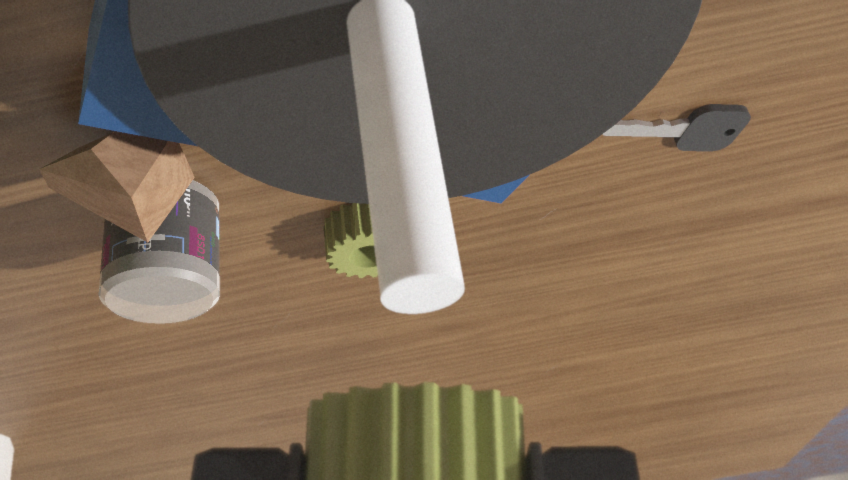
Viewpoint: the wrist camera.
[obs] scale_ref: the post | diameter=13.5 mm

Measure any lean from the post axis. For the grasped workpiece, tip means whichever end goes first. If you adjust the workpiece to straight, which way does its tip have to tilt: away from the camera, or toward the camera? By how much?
Away from the camera, 6 degrees
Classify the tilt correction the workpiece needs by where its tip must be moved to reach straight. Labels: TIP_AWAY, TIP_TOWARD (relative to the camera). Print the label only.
TIP_AWAY
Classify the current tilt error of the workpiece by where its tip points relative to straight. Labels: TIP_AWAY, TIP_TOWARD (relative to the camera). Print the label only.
TIP_TOWARD
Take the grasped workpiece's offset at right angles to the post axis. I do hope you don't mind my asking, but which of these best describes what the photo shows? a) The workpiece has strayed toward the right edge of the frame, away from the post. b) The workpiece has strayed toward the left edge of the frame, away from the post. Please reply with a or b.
b
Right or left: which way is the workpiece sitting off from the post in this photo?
left
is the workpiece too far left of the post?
yes
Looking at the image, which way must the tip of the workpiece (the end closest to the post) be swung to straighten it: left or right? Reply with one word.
left
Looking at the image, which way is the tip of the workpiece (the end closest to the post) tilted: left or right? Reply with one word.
right
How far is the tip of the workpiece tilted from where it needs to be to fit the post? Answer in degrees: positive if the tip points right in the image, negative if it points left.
+8°
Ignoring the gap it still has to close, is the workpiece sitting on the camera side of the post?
No
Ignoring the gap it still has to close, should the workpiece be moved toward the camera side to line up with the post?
Yes
